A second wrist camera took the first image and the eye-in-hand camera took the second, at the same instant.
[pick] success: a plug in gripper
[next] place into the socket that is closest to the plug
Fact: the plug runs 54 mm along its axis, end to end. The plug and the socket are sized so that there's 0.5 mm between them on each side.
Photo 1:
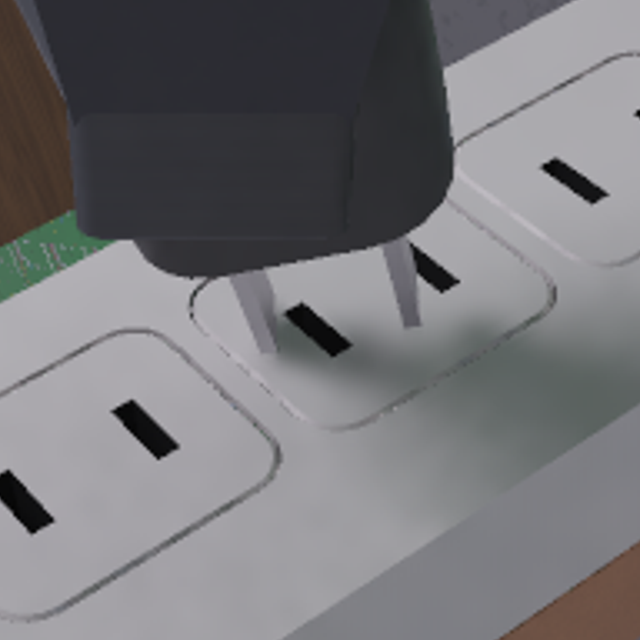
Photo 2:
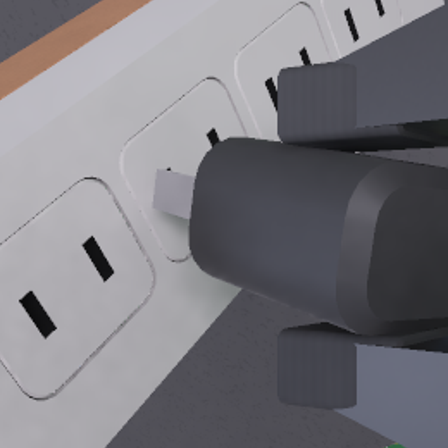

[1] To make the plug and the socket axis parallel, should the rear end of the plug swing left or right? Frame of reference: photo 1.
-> Right

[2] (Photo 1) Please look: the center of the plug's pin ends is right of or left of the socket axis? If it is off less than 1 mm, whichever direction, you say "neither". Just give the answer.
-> Left

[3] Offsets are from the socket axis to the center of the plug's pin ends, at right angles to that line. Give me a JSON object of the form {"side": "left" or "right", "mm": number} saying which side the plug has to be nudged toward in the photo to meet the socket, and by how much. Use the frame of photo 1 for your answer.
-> {"side": "right", "mm": 2.9}

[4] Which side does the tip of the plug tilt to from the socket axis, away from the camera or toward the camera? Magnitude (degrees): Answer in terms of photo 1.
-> 10° away

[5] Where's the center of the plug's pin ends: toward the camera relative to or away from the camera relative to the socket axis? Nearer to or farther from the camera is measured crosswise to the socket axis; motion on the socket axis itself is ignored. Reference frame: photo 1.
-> Toward

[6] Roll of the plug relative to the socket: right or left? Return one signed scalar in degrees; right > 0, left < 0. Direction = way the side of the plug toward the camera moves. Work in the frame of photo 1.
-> -37

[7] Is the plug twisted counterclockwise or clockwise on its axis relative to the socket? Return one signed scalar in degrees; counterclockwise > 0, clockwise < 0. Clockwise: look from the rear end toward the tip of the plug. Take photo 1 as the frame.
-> -37
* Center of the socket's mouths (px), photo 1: [371, 297]
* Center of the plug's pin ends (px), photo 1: [339, 313]
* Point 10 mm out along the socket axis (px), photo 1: [375, 211]
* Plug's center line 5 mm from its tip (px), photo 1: [327, 279]
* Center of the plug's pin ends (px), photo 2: [191, 190]
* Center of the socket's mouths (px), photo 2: [196, 168]
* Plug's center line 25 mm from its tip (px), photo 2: [283, 215]
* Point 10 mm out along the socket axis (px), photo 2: [241, 167]
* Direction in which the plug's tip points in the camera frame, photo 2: [-0.68, -0.18, 0.71]
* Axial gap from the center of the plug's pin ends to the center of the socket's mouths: 2.0 mm
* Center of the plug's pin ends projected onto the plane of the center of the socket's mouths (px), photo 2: [182, 190]
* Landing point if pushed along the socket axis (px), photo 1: [338, 330]

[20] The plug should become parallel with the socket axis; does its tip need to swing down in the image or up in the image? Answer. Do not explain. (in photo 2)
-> Down

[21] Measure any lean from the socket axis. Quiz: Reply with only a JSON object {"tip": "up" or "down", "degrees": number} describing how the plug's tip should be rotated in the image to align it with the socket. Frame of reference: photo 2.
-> {"tip": "down", "degrees": 8}
